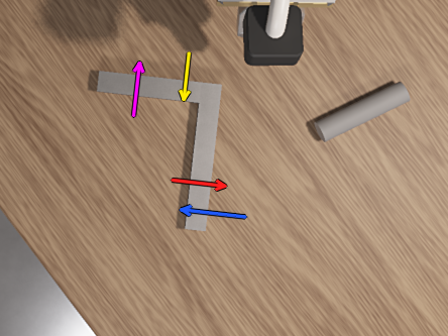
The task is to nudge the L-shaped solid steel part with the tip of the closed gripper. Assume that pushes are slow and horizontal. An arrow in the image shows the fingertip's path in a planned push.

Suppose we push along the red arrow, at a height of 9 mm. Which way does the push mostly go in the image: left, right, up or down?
right

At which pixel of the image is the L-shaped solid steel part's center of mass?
[180, 127]

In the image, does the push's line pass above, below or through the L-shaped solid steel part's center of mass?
Below it

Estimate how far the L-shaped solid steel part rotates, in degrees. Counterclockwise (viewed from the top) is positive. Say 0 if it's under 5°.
25
